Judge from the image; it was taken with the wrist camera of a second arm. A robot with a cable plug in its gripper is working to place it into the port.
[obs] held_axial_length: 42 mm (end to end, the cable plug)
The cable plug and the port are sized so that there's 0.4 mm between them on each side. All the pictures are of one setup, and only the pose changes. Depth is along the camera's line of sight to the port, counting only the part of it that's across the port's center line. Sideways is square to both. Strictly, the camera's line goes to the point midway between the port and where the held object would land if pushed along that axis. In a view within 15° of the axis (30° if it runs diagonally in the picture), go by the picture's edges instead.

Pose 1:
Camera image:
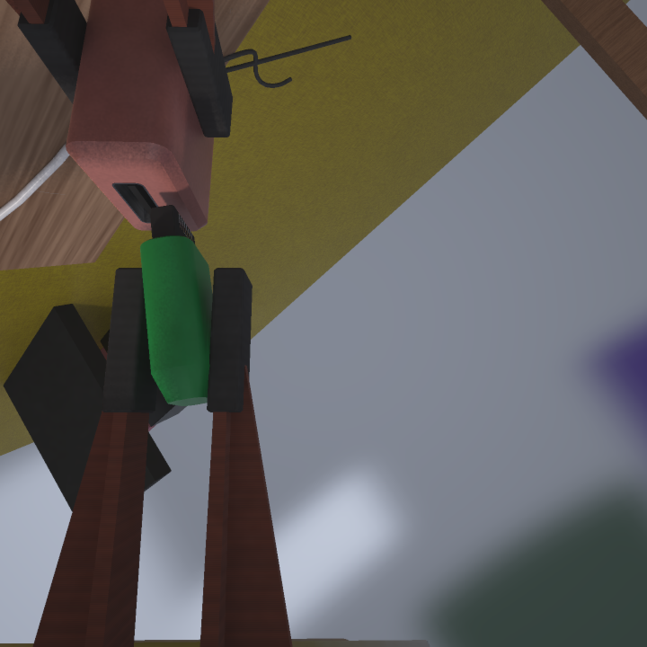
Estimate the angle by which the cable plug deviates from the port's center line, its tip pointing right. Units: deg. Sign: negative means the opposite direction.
-10

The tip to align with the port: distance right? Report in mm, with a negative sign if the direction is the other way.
-7.2

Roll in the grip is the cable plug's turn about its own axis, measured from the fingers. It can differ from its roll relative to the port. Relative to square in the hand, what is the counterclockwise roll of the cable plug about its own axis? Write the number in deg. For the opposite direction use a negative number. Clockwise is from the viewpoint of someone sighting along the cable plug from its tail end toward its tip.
0

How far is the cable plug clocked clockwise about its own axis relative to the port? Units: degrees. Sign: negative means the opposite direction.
-1
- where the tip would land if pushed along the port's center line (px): (175,207)

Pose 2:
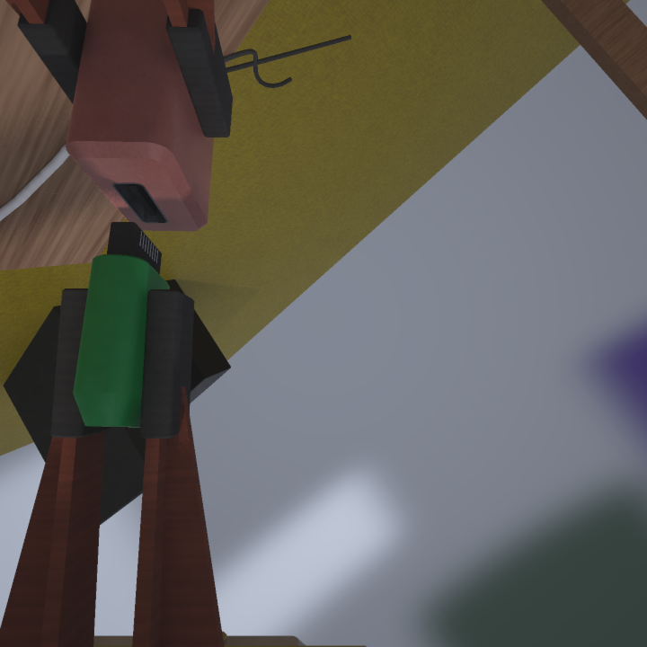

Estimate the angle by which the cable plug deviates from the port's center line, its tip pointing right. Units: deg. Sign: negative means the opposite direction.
0

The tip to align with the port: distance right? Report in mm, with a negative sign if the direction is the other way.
0.0

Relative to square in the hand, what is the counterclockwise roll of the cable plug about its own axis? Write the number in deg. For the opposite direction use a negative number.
0

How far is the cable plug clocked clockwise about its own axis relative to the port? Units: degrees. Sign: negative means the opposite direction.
0
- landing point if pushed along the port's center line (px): (142,204)

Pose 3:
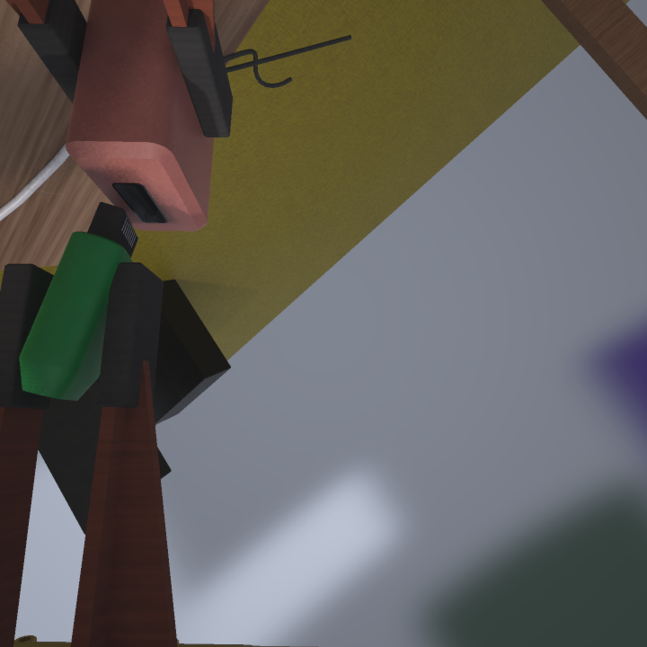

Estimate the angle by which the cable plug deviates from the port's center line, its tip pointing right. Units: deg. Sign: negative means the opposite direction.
12

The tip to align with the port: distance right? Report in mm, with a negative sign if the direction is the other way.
4.2

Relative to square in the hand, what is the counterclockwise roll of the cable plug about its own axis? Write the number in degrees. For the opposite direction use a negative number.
-14

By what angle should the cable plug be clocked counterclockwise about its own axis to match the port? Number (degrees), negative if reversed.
11
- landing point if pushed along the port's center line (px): (122,207)

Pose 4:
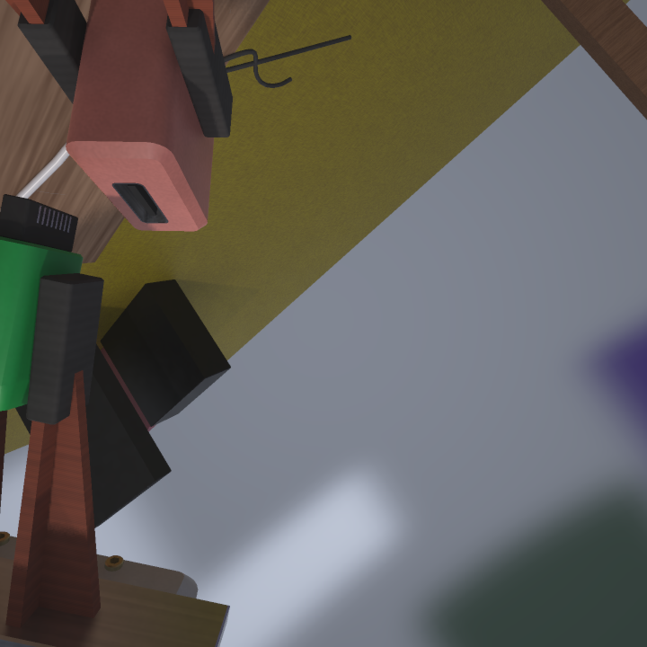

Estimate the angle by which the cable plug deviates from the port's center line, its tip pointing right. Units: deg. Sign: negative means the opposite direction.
2

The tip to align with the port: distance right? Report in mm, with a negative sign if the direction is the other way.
18.8

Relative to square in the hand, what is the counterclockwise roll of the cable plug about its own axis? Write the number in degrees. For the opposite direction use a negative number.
0

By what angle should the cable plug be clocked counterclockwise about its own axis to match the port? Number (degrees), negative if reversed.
0
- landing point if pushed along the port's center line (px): (48,181)

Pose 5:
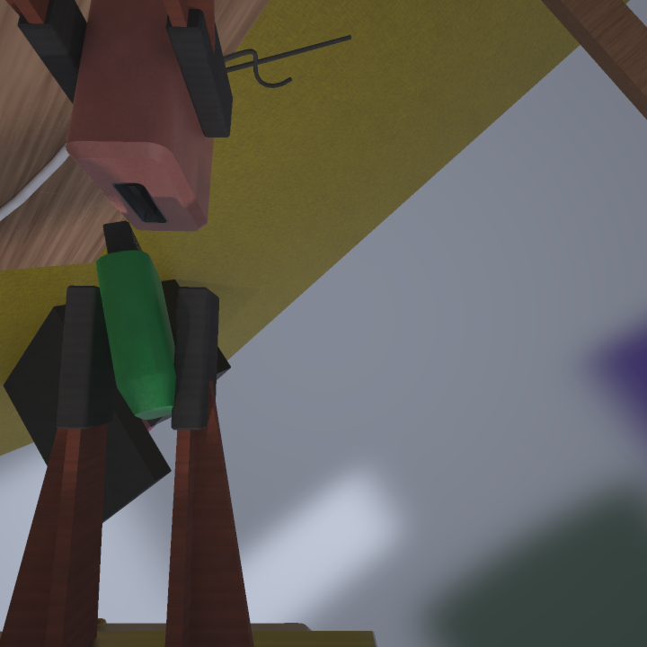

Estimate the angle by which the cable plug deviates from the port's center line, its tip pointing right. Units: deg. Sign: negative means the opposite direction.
-15

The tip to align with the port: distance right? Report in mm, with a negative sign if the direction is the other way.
2.9

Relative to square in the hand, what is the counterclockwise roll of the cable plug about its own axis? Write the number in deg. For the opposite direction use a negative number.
-9

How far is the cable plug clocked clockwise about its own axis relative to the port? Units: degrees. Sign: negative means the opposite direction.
9
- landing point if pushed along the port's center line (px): (128,211)

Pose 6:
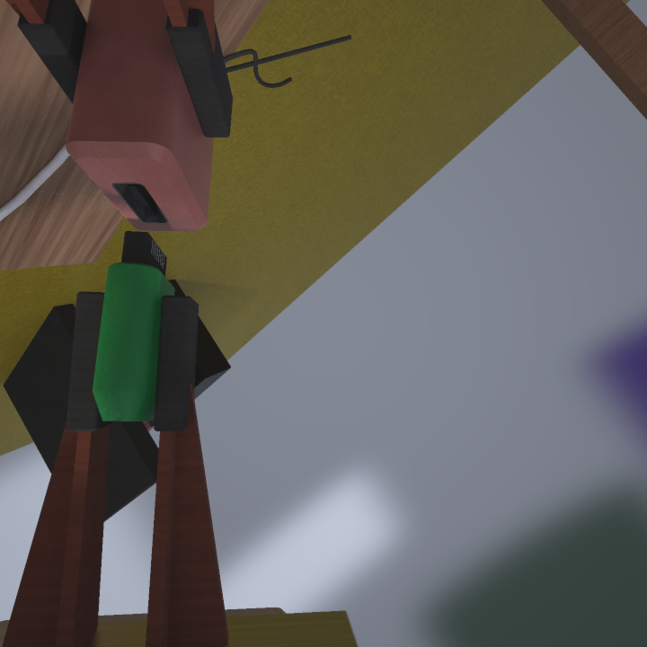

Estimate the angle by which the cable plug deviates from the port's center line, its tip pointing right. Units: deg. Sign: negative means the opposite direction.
0

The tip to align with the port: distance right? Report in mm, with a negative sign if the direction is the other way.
-2.1

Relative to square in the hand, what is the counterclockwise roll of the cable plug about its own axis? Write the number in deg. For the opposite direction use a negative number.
3

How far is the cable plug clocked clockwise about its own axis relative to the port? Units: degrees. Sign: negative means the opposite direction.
4
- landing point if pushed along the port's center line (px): (150,218)

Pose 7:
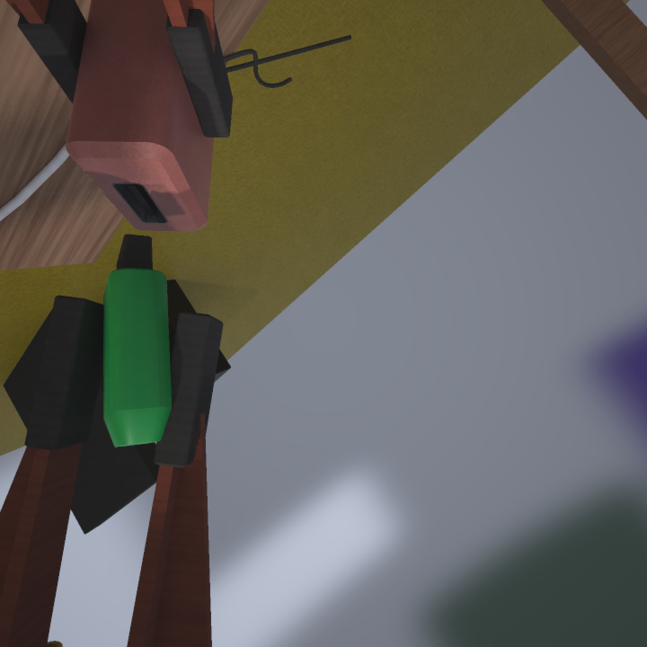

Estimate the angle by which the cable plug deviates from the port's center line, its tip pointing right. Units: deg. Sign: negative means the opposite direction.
-7

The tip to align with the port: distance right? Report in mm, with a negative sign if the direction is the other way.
0.8

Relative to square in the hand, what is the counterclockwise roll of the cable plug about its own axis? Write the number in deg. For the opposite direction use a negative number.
-28

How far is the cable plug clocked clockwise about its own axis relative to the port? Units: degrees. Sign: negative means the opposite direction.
28
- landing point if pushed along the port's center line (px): (139,201)

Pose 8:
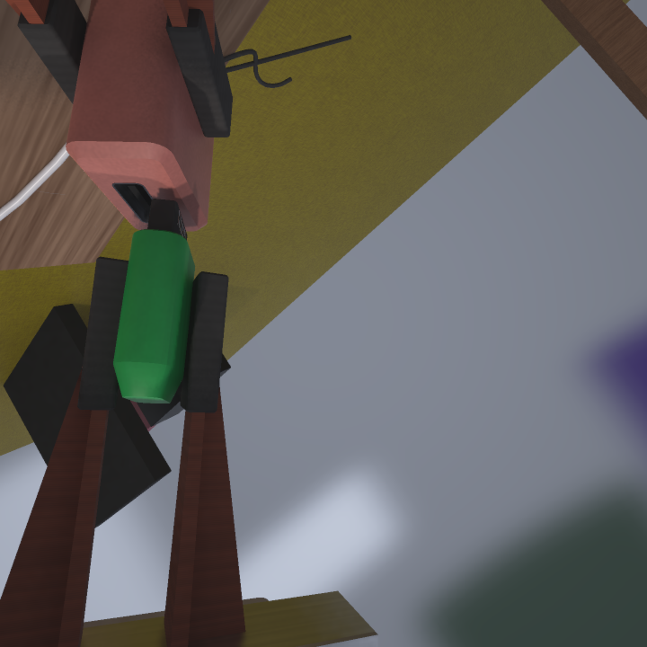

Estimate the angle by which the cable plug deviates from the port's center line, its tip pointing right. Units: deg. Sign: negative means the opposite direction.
1

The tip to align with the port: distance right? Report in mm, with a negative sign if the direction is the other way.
-6.5

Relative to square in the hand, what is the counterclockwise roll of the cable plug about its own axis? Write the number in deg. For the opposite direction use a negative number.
15

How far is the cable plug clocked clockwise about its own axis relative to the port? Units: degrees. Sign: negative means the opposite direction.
8
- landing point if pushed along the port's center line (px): (172,205)
